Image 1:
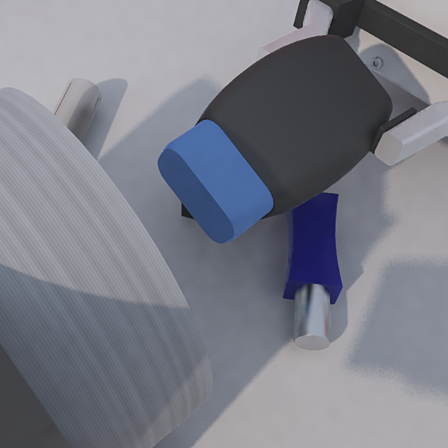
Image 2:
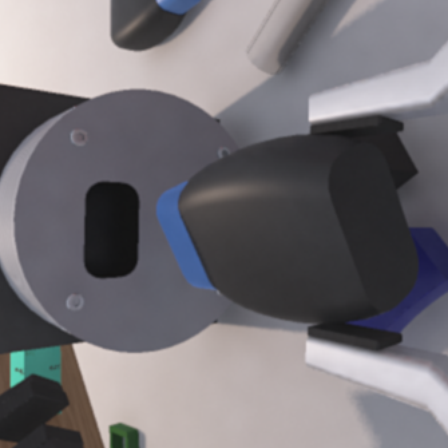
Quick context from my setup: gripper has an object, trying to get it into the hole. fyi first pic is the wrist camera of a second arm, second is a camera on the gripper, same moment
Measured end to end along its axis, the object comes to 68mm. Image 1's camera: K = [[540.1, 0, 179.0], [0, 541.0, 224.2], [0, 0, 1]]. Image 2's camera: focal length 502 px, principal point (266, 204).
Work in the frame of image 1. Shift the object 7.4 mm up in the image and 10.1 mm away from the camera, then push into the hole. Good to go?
No. That move goes the wrong way. Swing the object's tail end 3° down in the image, pivoting on its leading end. Turn it 26° clockwise, as seen from its tail end. Shift the object 7.4 mm up in the image and 10.1 mm towards the camera. Then slide it straight in.
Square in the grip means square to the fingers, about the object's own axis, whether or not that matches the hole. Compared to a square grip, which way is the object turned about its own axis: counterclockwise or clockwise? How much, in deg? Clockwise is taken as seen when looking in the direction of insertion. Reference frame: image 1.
26° counterclockwise
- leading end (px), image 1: (194, 197)
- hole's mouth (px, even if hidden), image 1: (93, 226)
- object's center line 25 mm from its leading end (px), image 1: (258, 150)
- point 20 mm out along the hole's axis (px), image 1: (161, 183)
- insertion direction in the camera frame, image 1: [-0.77, 0.52, -0.38]
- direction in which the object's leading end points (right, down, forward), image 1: [-0.74, 0.55, -0.39]
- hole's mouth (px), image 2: (112, 229)
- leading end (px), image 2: (193, 234)
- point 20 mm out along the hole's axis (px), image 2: (139, 231)
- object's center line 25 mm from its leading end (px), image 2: (243, 232)
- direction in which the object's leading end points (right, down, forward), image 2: [-0.63, 0.07, 0.78]
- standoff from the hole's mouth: 30.0 mm
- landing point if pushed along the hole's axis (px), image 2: (147, 231)
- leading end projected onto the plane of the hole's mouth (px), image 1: (101, 258)
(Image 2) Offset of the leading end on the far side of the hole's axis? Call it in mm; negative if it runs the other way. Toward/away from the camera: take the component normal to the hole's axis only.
12.5
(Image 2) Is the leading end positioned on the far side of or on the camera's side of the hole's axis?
far side
